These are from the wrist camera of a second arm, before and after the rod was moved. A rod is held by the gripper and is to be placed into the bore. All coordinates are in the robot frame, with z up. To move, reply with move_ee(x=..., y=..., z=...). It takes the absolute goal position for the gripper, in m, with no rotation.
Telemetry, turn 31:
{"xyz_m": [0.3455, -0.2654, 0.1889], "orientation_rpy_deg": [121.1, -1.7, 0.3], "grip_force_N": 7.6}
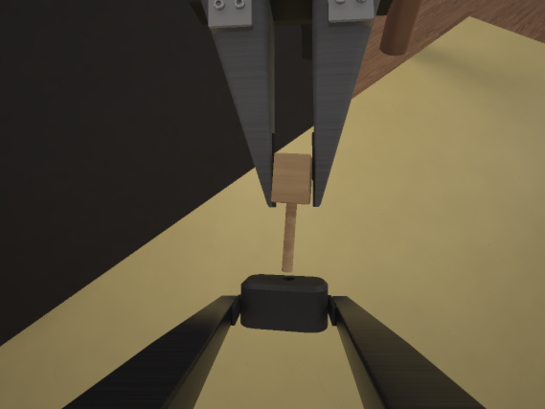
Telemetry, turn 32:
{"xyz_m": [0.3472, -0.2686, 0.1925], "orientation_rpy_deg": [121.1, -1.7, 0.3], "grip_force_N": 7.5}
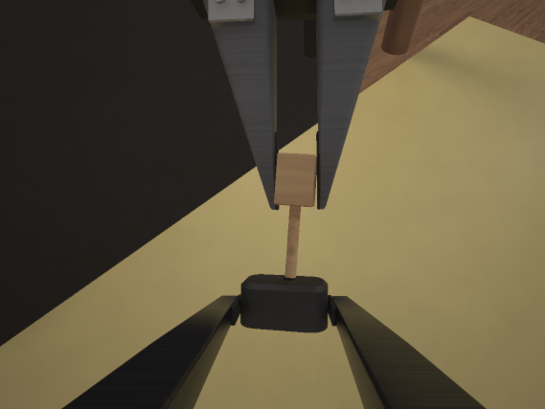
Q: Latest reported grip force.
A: 7.5 N
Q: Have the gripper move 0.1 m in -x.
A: move_ee(x=0.2472, y=-0.2686, z=0.1925)
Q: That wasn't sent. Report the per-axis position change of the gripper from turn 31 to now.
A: [0.0017, -0.0032, 0.0036]
